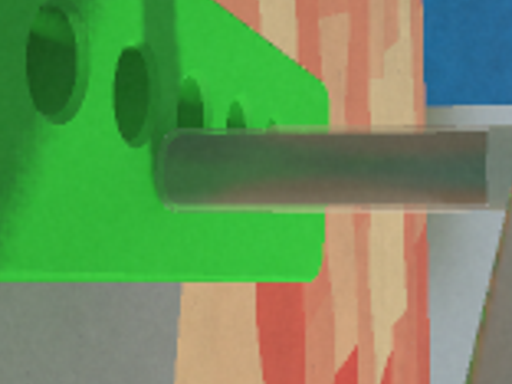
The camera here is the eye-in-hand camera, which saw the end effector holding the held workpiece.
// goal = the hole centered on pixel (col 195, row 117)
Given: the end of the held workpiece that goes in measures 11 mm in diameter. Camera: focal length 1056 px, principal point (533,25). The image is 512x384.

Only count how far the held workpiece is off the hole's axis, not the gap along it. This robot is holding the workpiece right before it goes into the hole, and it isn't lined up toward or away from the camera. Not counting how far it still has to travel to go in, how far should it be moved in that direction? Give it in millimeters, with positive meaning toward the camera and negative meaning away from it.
-9.0 mm
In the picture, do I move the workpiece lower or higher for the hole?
Move it higher in the picture.
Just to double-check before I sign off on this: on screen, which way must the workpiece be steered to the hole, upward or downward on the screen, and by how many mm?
Upward, 7.1 mm
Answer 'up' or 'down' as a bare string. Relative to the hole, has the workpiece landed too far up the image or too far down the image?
down
